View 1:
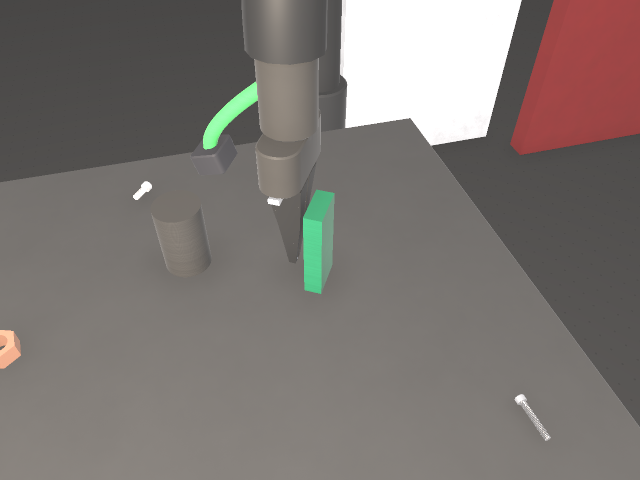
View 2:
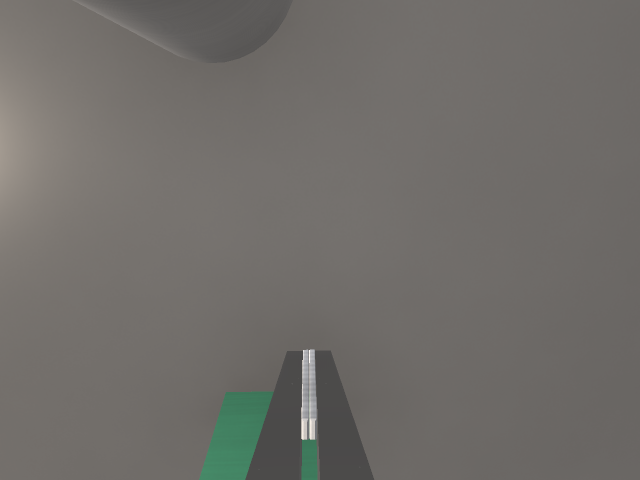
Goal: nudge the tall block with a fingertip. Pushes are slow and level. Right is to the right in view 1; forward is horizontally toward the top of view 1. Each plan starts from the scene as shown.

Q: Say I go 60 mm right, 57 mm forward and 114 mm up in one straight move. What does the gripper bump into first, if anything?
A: The tall block

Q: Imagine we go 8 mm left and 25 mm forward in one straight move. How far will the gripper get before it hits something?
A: All the way

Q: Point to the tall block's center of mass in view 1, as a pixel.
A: (318, 243)

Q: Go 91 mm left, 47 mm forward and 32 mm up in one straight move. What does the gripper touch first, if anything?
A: Nothing

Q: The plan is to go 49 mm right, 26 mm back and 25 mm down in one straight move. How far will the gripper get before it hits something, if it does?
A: About 7 mm
